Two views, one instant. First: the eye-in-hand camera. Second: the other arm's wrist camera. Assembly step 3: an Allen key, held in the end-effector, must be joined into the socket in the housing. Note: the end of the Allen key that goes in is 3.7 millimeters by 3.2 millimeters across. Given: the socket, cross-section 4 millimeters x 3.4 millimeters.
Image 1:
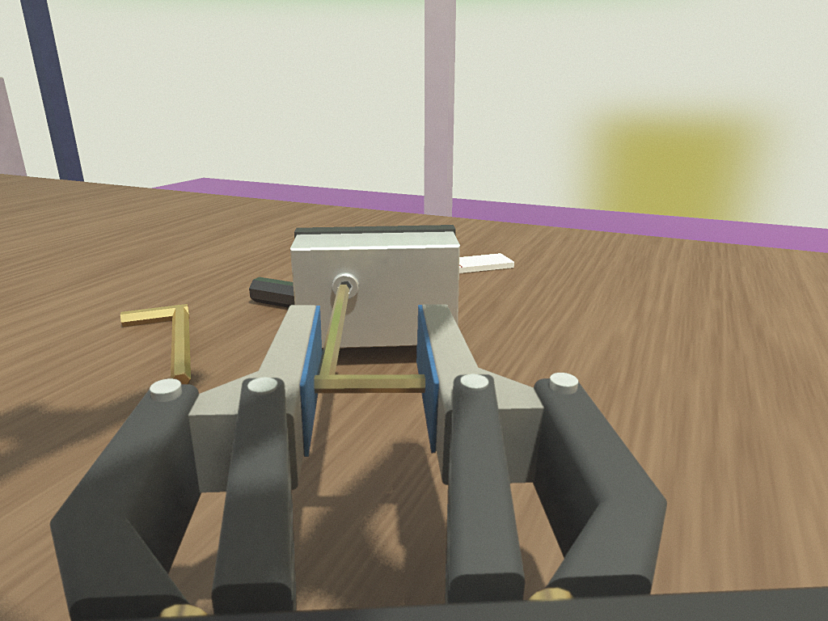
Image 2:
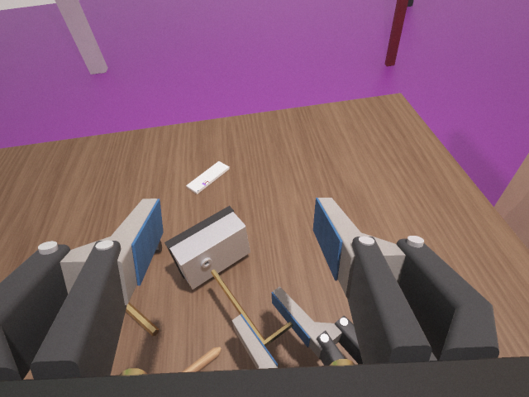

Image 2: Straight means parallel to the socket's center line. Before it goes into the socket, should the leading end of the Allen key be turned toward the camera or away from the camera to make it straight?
toward

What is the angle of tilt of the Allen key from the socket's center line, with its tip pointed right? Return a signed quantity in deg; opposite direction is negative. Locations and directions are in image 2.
0

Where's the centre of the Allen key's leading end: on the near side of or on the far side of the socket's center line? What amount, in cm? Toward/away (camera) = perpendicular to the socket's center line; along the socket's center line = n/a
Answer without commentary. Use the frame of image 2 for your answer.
Near side, 0.3 cm

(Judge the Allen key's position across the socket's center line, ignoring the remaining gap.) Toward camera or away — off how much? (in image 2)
3 mm toward the camera.
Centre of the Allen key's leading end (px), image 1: (343, 289)
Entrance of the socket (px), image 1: (345, 287)
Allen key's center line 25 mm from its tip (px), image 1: (337, 318)
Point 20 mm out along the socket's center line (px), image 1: (342, 310)
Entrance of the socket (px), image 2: (207, 263)
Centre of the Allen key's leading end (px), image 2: (212, 271)
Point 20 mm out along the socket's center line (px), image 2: (221, 283)
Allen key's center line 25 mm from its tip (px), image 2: (231, 296)
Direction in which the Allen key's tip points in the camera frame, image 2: [-0.57, -0.54, 0.61]
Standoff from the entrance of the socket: 1.0 cm
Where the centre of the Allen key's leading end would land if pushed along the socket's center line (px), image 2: (206, 261)
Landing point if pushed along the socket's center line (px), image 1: (345, 279)

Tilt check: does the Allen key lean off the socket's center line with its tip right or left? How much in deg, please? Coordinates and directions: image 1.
Right, 1°
